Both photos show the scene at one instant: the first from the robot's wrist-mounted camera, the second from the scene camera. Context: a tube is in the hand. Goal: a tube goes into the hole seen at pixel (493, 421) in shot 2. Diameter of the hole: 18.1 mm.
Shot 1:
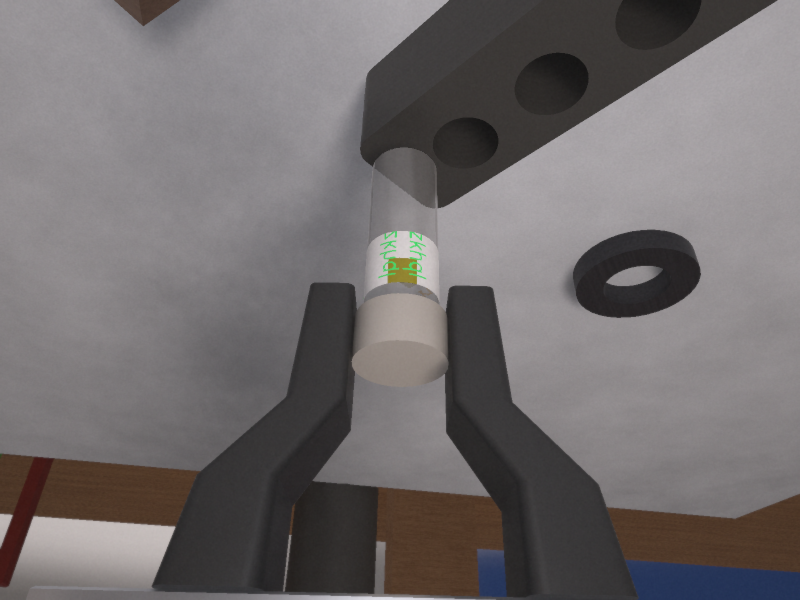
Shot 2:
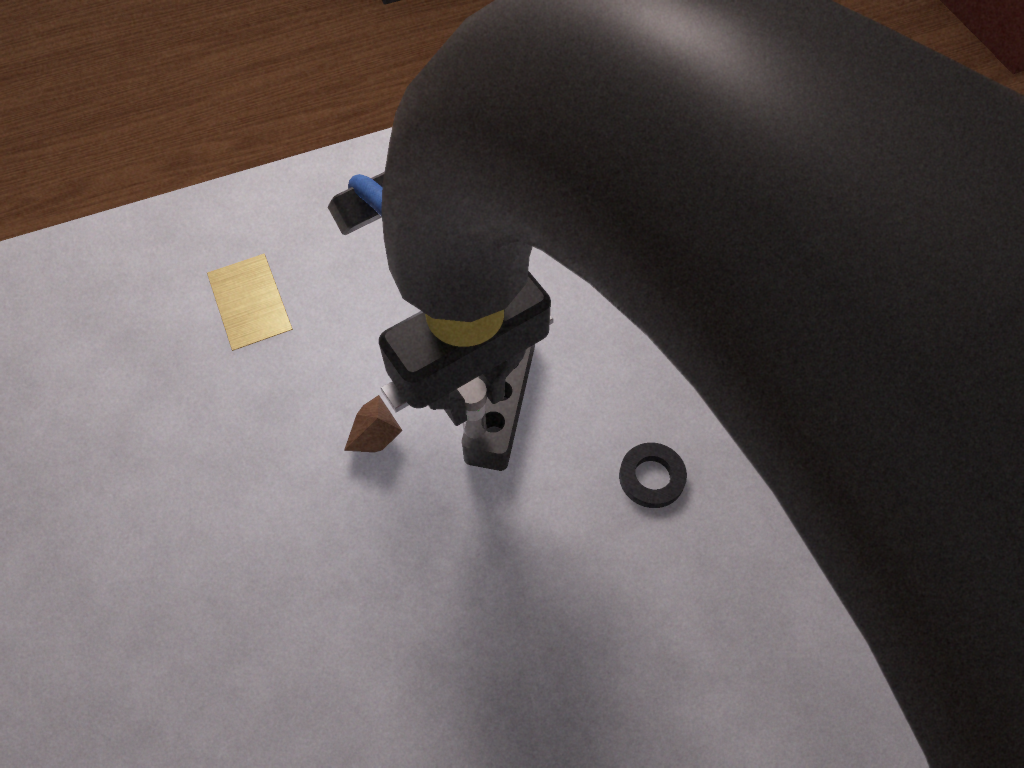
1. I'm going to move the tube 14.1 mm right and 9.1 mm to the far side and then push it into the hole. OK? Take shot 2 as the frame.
Yes. It's already straight, so go ahead.
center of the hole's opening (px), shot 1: (465, 144)
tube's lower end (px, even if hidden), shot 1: (404, 169)
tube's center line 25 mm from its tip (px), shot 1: (402, 241)
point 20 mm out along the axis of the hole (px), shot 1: (468, 196)
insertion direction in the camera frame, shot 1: [0.02, -0.83, 0.56]
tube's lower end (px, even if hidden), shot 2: (474, 428)
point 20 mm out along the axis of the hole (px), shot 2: (492, 409)
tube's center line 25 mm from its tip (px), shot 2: (473, 413)
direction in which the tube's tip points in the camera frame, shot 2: [0.01, 0.48, 0.87]
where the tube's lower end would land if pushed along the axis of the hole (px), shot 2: (475, 434)
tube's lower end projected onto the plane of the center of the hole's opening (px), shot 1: (405, 145)
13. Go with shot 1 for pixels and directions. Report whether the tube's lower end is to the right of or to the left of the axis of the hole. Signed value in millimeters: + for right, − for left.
-16.8
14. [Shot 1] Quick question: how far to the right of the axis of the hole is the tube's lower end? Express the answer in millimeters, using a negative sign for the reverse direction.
-16.8
